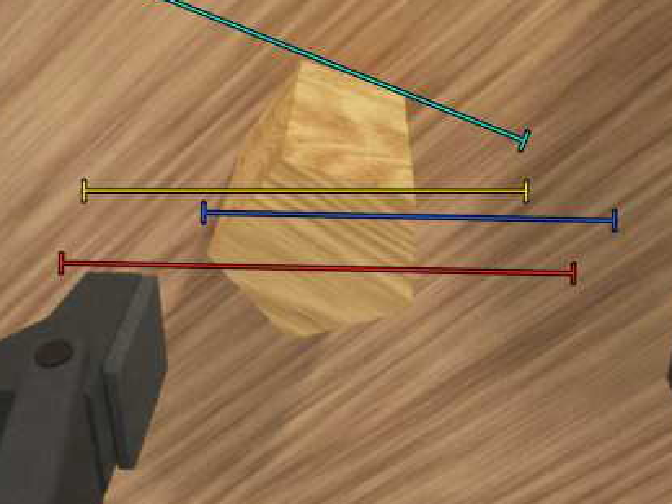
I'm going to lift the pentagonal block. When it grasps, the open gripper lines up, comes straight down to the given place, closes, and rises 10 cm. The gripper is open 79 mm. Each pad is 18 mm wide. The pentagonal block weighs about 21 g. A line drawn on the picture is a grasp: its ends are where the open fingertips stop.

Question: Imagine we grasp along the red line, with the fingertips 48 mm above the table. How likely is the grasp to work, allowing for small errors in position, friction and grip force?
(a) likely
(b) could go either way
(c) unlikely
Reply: c
